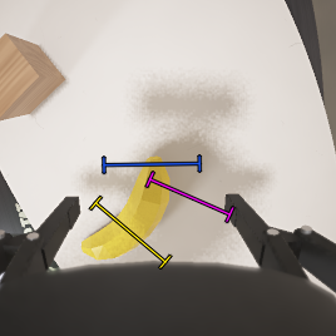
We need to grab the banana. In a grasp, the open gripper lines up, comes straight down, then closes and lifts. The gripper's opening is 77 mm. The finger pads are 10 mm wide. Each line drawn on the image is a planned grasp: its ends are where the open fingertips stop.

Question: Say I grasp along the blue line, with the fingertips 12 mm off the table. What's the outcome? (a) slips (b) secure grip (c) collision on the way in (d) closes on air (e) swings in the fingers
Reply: a
